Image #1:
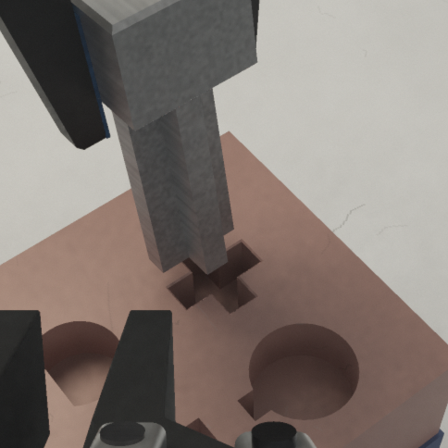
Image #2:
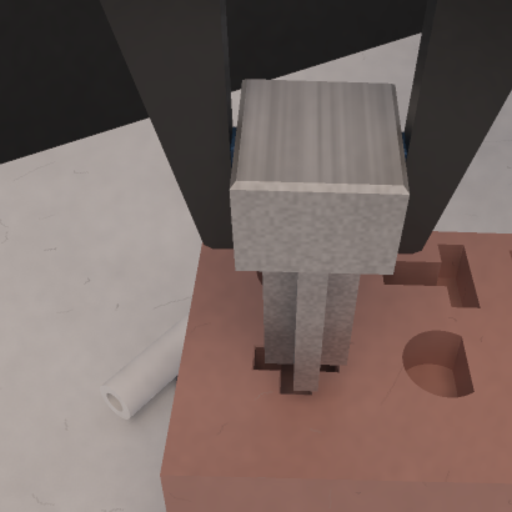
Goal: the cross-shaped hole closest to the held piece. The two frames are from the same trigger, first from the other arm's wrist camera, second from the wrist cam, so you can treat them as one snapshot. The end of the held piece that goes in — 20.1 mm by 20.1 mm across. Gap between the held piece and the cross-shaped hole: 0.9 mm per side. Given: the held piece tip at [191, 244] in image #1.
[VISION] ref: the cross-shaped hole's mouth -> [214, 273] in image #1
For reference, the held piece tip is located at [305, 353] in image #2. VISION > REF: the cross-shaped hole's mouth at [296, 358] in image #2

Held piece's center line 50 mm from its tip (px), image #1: [156, 67]
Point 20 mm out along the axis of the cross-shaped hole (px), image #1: [210, 222]
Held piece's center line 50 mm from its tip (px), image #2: [314, 218]
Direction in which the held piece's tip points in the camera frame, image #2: [-0.03, 0.68, 0.74]
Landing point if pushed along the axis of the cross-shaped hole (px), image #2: [304, 374]
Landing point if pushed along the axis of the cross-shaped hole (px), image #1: [194, 264]

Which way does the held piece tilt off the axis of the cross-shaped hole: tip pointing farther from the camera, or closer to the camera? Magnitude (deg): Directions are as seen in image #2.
Farther, 8 degrees

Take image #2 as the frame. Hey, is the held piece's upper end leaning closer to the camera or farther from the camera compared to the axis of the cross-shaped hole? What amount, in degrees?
Closer, 8 degrees

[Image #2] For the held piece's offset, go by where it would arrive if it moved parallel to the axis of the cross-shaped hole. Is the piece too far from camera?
No

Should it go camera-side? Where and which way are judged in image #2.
No.

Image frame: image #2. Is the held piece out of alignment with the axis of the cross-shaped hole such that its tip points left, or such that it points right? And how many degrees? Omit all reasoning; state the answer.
0 degrees
